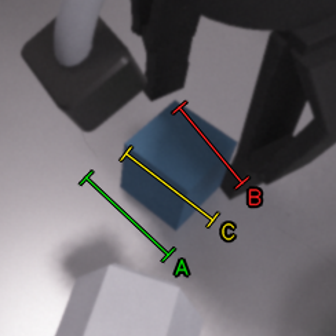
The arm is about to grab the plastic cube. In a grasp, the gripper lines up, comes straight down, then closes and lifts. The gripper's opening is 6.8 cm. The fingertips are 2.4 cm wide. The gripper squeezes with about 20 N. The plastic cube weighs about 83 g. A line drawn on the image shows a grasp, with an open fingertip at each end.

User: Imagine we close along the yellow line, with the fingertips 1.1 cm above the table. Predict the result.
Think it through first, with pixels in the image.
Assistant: Open fingertips: (126, 153) and (212, 220)
Way in: clear.
The fingers overlap it by 3.4 cm from their tips.
Width at the pads: 4.4 cm
Once gripped, the pads press on it head-on.
Weight: about 83 g
Center of mass: (175, 165), 0.7 cm horizontally from the middle of where it's gripped
The pads can hold that.
Answer: It's held firmly, and lifts cleanly.
